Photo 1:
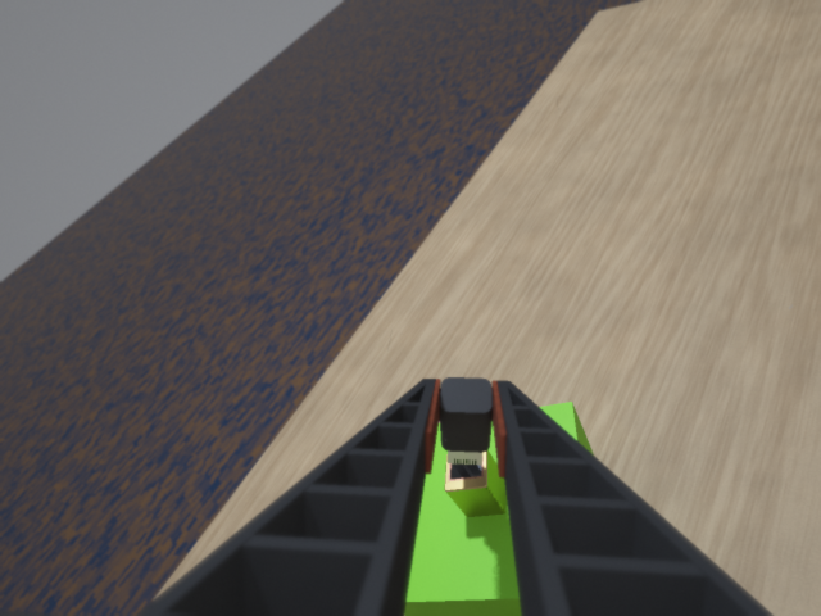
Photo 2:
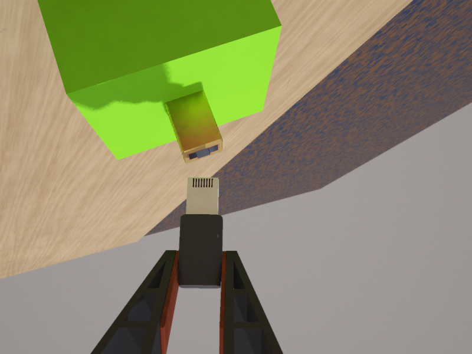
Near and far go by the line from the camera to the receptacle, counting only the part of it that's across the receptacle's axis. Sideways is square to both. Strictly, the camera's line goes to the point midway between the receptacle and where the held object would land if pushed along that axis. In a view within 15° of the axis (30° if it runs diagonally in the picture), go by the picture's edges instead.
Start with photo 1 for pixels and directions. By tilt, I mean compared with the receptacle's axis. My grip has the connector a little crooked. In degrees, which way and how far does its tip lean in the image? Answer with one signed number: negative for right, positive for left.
15°
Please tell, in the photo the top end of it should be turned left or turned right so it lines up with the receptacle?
left
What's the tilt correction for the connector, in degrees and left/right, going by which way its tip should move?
15° right
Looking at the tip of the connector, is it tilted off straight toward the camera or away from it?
Away
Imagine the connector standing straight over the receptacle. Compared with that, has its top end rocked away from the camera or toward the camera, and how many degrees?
Toward the camera, 16 degrees.
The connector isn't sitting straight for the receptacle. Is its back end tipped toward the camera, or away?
Toward
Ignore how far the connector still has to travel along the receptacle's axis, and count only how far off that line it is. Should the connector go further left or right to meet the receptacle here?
left
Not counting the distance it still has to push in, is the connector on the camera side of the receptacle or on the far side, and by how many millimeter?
On the camera side, 3.2 mm.
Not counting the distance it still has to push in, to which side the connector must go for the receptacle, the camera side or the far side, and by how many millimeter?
To the far side, 3.2 mm.
